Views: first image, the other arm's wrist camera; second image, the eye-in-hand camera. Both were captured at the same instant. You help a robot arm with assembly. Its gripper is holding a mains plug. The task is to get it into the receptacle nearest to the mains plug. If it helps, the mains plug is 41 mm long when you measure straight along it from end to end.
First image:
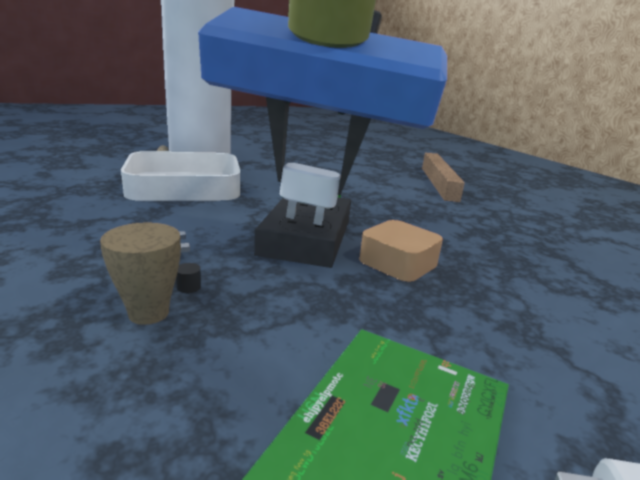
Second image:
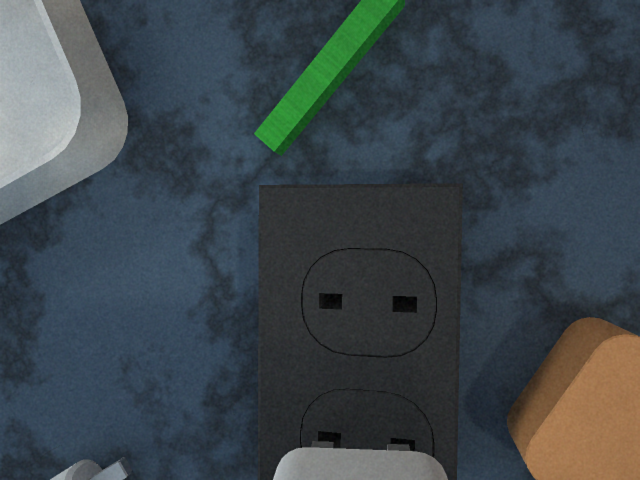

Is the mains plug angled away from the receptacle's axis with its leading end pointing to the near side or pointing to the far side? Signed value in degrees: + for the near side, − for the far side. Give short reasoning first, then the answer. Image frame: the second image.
If it were straight, the mains plug would be seen about 27° from end-on
It's seen about 27° from end-on
Its back end leans 27 - 27 = 0°
Answer: 0
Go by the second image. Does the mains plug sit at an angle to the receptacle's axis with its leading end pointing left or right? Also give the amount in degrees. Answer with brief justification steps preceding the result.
Leading end at [360, 448]
10 mm back along its center line: [360, 466]
If it were straight, that would be at [356, 466]
The difference has a component of 3.4 px right
At about 3.73 px/mm, that's 3.4 / 3.73 = 0.9 mm
Its back end leans asin(0.9 / 10) = 5° that way, so its leading end points left
Answer: 5° left
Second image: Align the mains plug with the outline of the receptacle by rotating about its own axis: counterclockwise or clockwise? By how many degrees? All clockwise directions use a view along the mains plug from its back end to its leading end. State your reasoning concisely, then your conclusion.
Across its leading end, its midline runs from [312, 446] to [408, 450]
Matched to the receptacle, that would run from [312, 446] to [408, 451]
So it's rolled about 1° counterclockwise
Answer: 1° clockwise
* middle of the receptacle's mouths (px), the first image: [305, 224]
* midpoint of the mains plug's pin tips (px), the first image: [304, 221]
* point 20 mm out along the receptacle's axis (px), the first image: [307, 199]
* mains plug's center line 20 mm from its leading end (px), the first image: [308, 197]
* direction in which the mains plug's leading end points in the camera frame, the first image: [-0.17, 0.89, 0.42]
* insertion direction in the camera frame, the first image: [-0.08, 0.91, 0.41]
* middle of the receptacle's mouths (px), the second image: [365, 443]
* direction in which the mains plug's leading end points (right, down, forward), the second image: [0.09, -0.03, 1.00]
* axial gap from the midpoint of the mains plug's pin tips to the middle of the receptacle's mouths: 2.6 mm
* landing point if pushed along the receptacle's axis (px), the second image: [360, 444]
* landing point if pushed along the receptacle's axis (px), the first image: [303, 224]
